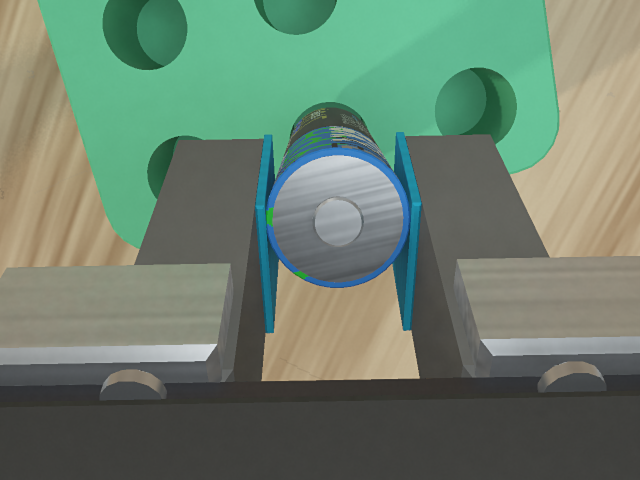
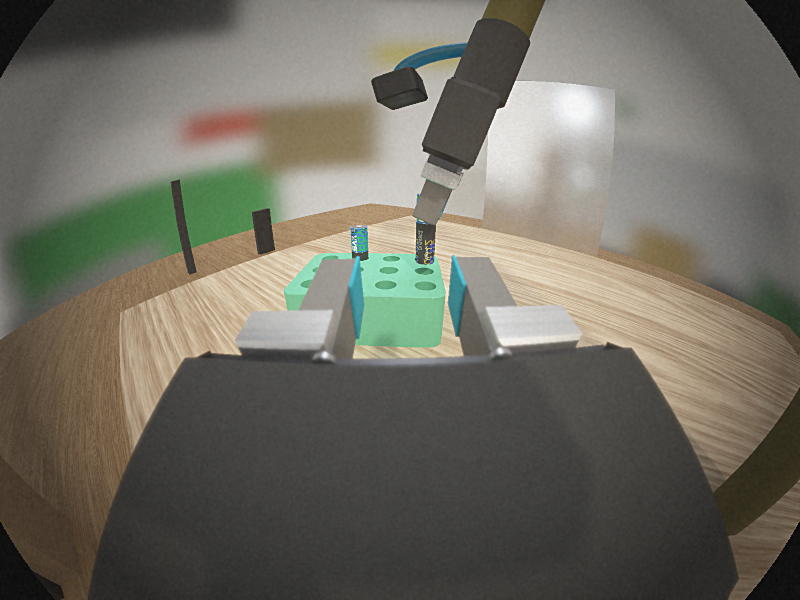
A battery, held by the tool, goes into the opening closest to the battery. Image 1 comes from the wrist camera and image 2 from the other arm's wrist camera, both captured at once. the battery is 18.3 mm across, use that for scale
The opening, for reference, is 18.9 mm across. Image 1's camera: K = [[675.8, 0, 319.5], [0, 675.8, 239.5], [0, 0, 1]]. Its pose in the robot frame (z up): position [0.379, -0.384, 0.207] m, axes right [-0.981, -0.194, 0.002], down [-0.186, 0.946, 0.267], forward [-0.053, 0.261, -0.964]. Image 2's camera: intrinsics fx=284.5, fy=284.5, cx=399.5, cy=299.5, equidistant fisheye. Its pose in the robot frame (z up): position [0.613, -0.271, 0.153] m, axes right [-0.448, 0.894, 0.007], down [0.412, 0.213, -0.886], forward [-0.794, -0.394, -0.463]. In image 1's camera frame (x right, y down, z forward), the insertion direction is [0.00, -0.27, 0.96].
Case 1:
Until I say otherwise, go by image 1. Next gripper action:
It's lined up and straight, so slide it straight in.
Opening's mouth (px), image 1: (329,143)
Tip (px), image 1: (330,149)
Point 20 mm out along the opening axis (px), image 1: (331,155)
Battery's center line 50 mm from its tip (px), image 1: (335,196)
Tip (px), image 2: (424,261)
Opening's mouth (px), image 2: (424,271)
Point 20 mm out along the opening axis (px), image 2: (424,251)
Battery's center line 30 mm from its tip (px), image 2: (425,231)
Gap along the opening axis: 9.8 mm
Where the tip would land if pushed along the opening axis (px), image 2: (424,271)
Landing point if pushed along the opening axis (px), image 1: (329,143)
